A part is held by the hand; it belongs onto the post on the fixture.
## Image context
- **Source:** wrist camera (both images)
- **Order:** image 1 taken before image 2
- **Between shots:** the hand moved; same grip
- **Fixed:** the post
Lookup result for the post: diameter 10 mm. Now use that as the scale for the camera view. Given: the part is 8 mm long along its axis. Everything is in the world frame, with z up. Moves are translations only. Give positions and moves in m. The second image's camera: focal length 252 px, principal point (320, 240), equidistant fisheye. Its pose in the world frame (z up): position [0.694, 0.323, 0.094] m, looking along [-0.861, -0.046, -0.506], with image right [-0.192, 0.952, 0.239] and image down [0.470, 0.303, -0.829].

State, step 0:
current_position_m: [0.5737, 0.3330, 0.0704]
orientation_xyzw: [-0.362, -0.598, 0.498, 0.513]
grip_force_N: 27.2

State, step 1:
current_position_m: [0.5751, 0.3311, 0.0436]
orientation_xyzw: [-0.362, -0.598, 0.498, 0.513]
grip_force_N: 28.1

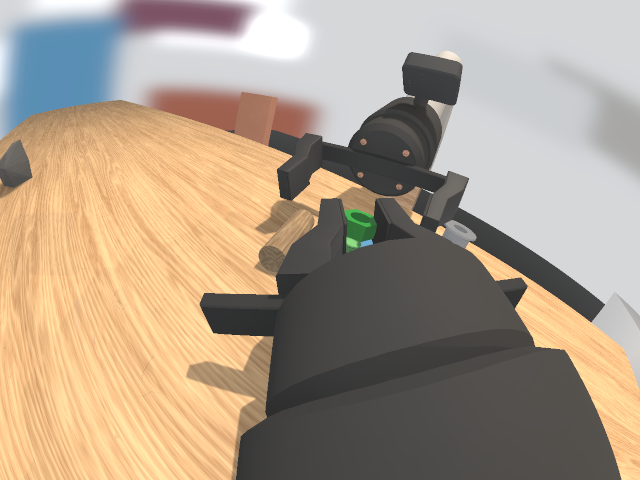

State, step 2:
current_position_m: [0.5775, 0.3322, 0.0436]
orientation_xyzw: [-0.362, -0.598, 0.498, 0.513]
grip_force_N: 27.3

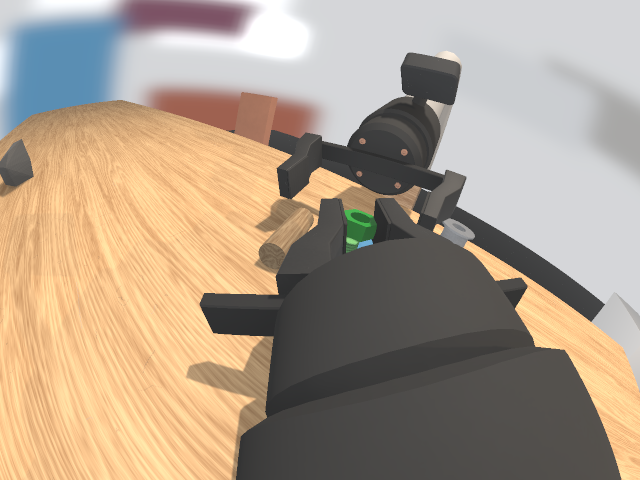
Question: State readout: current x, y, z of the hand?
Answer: [0.5775, 0.3322, 0.0436]

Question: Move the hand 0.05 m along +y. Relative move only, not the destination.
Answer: [0.0000, 0.0500, 0.0000]
